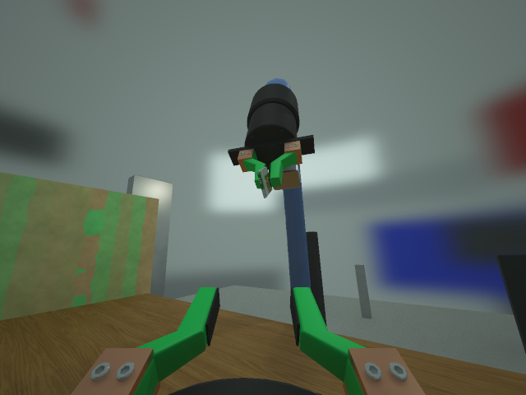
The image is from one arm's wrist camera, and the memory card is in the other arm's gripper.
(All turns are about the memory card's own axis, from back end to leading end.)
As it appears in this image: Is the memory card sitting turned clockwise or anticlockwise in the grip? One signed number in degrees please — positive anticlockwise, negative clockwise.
6

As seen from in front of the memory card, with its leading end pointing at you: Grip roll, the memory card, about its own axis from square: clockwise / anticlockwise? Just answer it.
anticlockwise
